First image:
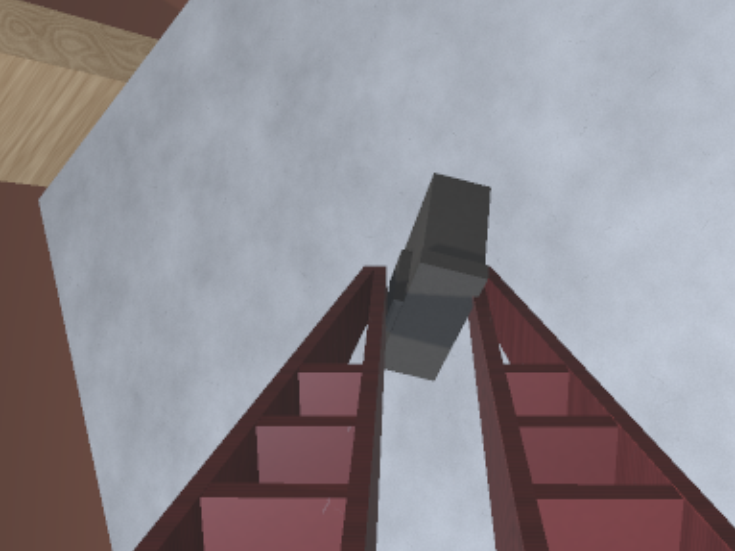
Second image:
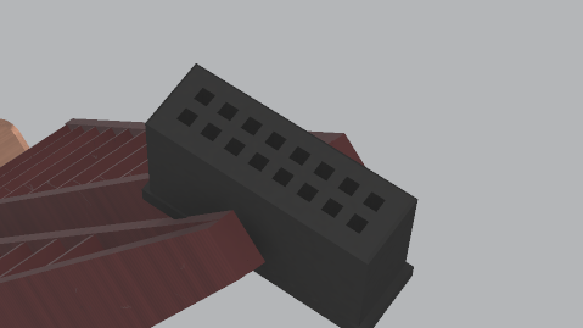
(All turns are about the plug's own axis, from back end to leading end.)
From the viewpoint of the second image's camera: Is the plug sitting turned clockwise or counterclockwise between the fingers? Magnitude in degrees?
Counterclockwise, 13 degrees
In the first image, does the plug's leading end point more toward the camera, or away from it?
Away
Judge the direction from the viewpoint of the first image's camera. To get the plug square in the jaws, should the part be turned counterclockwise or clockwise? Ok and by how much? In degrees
Counterclockwise, 13 degrees
